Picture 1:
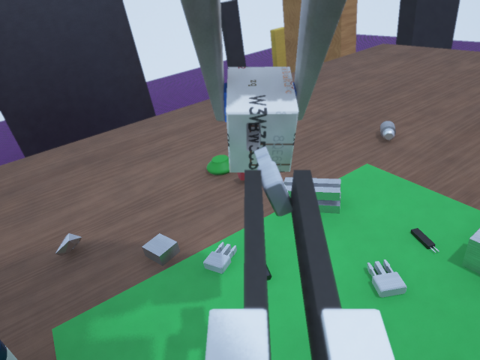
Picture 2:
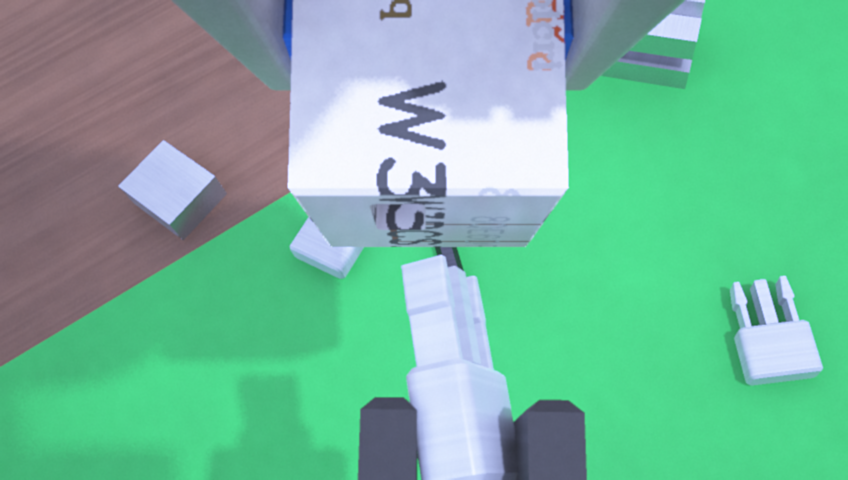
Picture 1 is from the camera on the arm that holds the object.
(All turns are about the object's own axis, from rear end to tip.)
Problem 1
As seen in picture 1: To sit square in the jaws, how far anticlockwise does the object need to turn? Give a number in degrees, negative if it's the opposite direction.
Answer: -22

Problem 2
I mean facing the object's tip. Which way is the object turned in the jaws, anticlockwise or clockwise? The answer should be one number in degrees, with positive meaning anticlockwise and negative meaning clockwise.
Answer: -22
